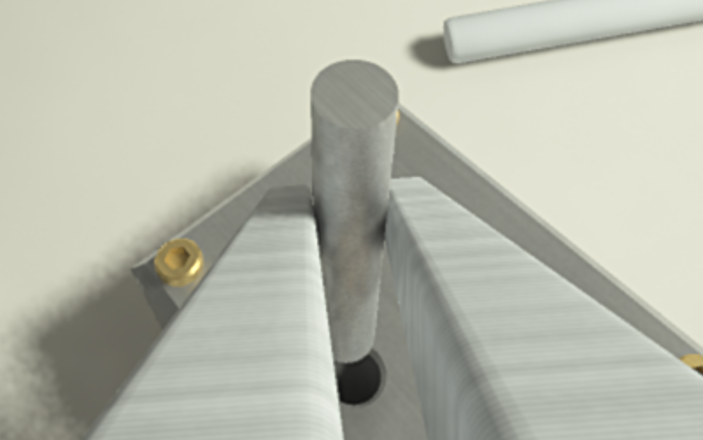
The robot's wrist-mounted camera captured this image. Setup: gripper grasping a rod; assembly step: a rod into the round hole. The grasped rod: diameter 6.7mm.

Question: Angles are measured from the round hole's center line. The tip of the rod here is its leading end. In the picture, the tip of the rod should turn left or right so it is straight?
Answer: right
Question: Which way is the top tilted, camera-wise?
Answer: Toward the camera.
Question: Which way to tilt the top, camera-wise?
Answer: Away from the camera.
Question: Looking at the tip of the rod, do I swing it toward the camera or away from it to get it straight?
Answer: Toward
